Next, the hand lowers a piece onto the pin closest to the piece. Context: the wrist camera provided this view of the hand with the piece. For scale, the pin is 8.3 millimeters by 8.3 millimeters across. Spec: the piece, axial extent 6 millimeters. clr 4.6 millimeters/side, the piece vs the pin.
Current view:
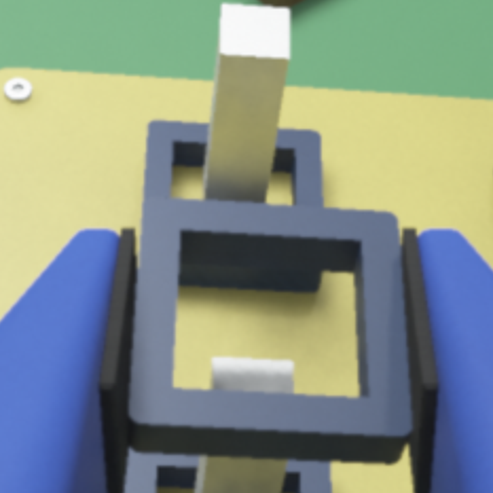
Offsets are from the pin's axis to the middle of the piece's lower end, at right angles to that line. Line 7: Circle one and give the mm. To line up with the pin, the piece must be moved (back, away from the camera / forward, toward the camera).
Back, away from the camera, 1 mm

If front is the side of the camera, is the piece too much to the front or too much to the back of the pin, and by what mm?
Too much to the front, 1 mm.
